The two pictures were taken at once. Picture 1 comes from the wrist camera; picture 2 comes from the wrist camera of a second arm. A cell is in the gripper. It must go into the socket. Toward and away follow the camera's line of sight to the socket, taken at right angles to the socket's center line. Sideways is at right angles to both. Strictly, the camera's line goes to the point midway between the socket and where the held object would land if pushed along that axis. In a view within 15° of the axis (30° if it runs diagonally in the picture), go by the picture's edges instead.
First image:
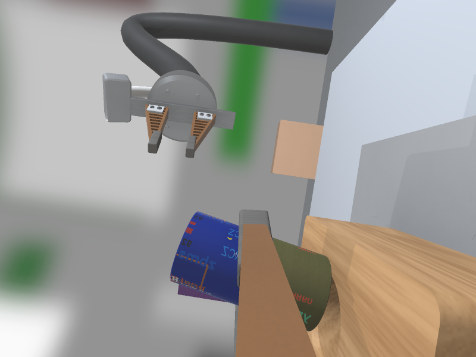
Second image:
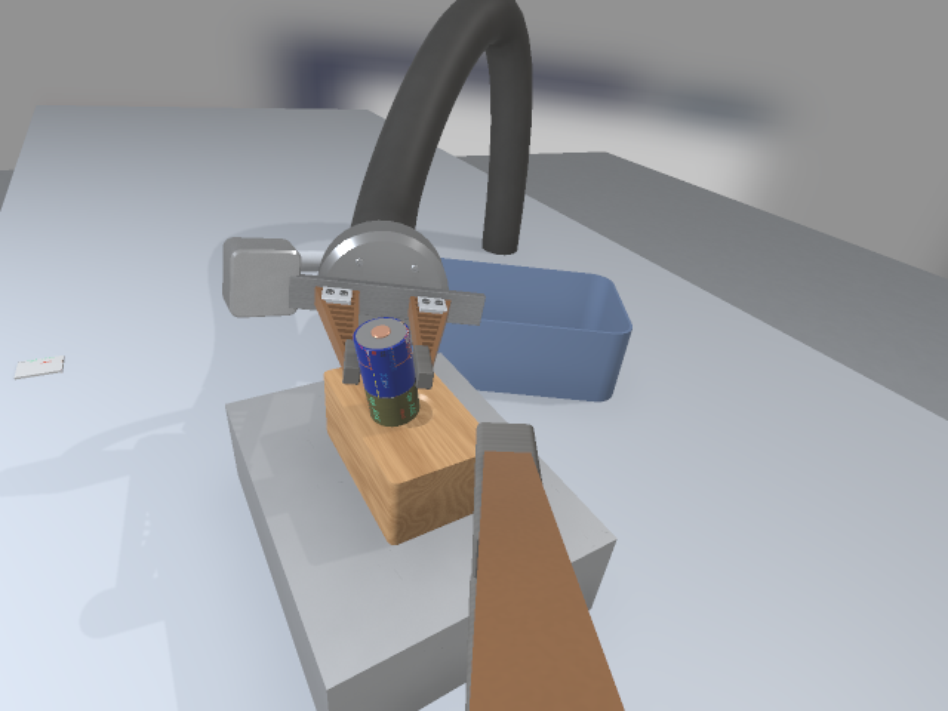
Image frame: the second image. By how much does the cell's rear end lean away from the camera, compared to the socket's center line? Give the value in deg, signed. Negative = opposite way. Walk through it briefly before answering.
Leading end at [395, 409]
50 mm back along its center line: [381, 332]
If it were straight, that would be at [397, 326]
The difference has a component of 5.7 px nearer to the camera
At about 1.09 px/mm, that's 5.7 / 1.09 = 5.2 mm
Its rear end leans asin(5.2 / 50) = 6° that way, so its leading end points further from the camera
So: -6
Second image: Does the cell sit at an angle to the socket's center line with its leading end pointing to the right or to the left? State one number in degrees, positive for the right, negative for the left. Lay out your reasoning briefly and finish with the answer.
Leading end at [395, 409]
50 mm back along its center line: [381, 332]
If it were straight, that would be at [397, 326]
The difference has a component of 16.0 px to the left
At about 2.16 px/mm, that's 16.0 / 2.16 = 7.4 mm
Its rear end leans asin(7.4 / 50) = 9° that way, so its leading end points to the right
So: 9
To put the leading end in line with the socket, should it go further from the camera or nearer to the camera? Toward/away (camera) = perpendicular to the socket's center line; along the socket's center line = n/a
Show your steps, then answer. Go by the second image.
The second image: leading end at [395, 409], socket at [407, 408]
The first image: leading end at [316, 291], socket at [323, 317]
Let g be the gap along the axis, d the offset away from the second image's camera, and s the offset to the right in the second image
s ≈ -6.7 mm
In the second image it looks -0.3 mm out along the axis: 0.78 g + 0.63 d + 0.01 s = -0.3
In the first image it looks 2.7 mm out along the axis: 0.95 g - 0.2 d + 0.25 s = 2.7
Solving: g = 3.6 mm, d = -4.8 mm
So: further
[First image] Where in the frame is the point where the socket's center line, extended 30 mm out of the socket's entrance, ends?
[239, 304]
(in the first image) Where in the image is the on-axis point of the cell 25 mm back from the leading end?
[249, 268]
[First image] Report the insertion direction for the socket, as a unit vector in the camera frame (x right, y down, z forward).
[0.99, 0.15, -0.02]
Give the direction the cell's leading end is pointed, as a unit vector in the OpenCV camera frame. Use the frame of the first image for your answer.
[0.95, 0.32, -0.04]
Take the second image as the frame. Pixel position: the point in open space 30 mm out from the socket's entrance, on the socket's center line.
[409, 362]
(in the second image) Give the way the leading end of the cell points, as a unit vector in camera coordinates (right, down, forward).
[0.04, 0.77, 0.64]
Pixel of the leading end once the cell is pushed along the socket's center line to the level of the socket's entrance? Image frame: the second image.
[394, 414]
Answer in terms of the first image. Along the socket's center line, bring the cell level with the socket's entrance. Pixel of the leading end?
[326, 293]
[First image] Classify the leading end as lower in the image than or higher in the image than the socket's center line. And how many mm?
8.0 mm higher
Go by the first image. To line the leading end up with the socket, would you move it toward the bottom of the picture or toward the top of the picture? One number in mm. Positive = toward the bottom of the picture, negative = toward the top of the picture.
8.0
